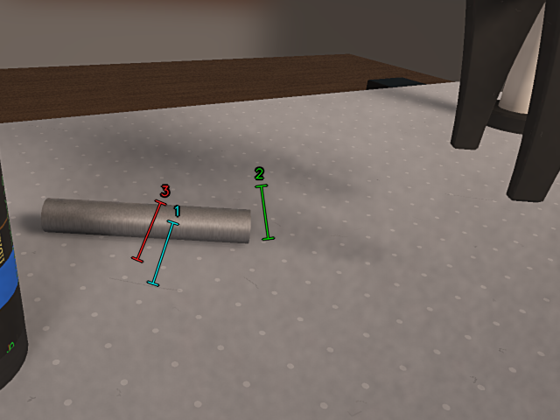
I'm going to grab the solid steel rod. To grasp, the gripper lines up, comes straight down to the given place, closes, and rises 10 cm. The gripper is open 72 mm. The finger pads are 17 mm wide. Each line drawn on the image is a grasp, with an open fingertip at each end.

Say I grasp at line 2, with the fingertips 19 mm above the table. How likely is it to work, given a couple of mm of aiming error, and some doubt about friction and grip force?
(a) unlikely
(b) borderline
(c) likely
a
